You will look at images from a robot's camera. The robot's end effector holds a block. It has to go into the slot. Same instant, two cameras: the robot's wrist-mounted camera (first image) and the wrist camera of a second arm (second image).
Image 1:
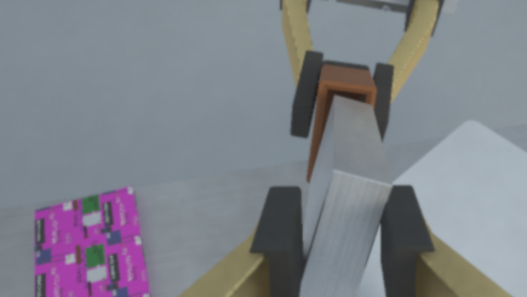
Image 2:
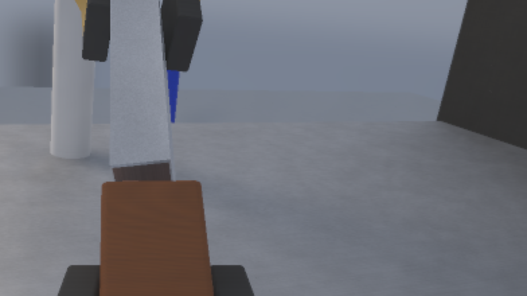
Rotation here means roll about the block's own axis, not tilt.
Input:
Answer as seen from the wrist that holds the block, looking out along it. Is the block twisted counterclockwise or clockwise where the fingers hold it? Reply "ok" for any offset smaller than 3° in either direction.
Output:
Clockwise

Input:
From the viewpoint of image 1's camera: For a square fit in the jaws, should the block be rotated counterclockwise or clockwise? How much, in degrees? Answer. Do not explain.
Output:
17° counterclockwise
